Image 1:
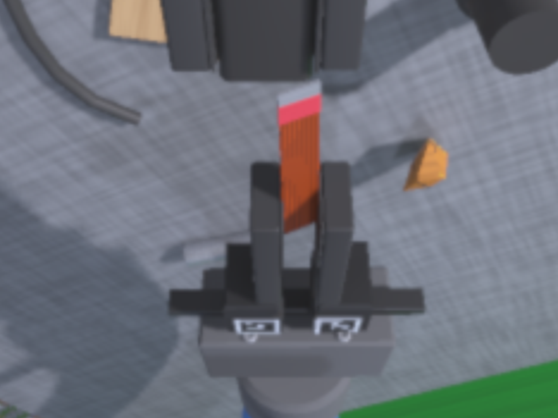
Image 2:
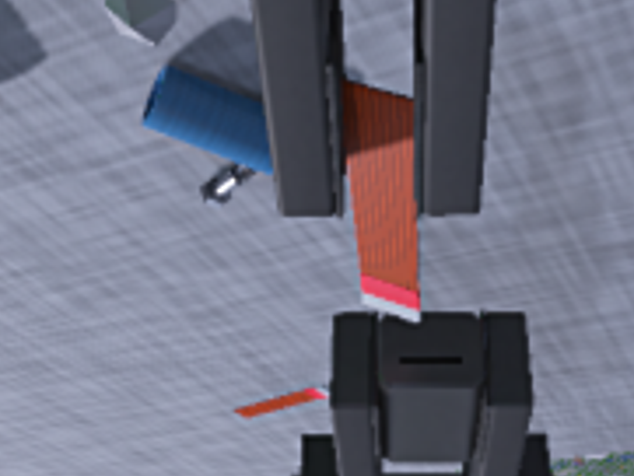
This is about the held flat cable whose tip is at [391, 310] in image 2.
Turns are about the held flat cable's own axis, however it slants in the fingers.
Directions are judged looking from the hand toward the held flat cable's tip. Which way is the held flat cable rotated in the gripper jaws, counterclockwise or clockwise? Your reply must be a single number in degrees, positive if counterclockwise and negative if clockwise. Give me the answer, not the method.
-23
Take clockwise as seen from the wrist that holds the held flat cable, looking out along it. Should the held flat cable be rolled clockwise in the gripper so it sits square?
no
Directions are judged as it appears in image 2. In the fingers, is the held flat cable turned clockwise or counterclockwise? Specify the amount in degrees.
23 degrees clockwise
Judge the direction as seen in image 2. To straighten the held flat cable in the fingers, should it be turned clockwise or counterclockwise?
counterclockwise
